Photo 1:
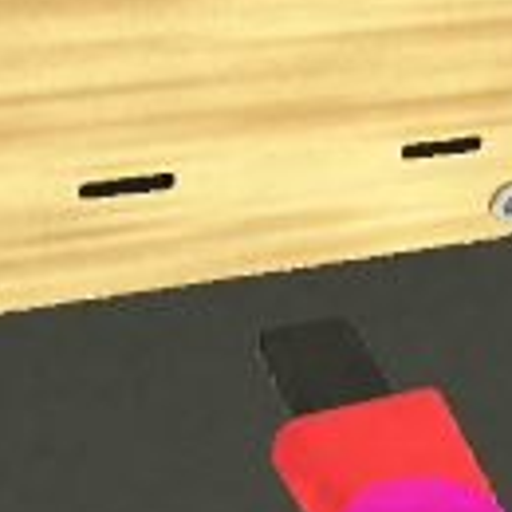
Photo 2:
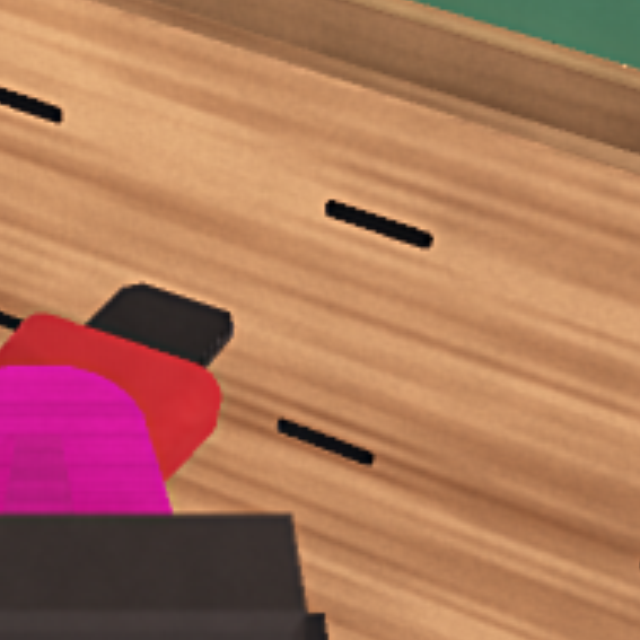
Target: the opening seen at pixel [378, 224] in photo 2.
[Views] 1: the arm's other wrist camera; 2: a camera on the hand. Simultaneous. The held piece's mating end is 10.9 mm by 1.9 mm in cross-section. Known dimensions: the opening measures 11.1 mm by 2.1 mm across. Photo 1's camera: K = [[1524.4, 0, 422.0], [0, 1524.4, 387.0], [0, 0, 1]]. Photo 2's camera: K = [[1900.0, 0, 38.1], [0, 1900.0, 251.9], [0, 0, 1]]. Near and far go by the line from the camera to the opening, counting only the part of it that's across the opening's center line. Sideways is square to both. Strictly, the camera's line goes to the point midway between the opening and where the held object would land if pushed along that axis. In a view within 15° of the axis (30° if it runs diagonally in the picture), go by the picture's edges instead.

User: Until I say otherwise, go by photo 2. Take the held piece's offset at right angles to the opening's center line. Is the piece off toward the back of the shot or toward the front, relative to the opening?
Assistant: Toward the front
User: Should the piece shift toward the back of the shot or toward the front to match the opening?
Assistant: Toward the back
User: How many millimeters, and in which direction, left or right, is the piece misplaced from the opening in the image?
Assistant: 11.1 mm, left
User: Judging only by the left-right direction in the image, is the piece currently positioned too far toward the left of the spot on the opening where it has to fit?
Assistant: Yes
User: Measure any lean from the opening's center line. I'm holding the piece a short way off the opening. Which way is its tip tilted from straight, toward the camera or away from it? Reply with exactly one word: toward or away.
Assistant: away
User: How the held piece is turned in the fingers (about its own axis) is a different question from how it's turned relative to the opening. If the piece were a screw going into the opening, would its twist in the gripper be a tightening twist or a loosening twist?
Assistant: It would be a tightening twist of 3 degrees.
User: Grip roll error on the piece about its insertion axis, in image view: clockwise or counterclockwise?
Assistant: clockwise
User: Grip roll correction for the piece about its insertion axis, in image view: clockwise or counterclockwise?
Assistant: counterclockwise
